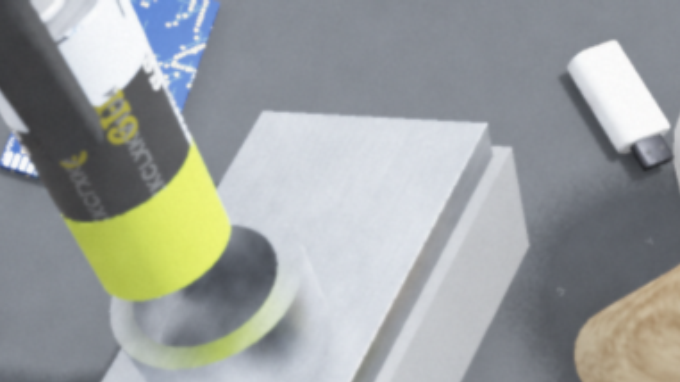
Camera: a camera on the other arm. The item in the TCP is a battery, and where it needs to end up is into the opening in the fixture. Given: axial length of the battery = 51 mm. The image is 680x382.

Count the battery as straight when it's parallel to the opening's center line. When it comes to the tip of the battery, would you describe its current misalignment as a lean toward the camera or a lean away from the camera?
Toward
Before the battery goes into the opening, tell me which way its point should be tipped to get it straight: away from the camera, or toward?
Away
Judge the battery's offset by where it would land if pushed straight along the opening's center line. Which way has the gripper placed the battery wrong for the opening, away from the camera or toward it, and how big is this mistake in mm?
Away from the camera, 6 mm.
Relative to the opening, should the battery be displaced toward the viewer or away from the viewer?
Toward the viewer
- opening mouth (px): (203, 284)
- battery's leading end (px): (164, 251)
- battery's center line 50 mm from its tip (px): (39, 13)
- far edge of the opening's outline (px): (177, 239)
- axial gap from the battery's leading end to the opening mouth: 6 mm
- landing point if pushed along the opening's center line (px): (176, 273)
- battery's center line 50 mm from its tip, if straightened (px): (42, 36)
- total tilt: 8 degrees
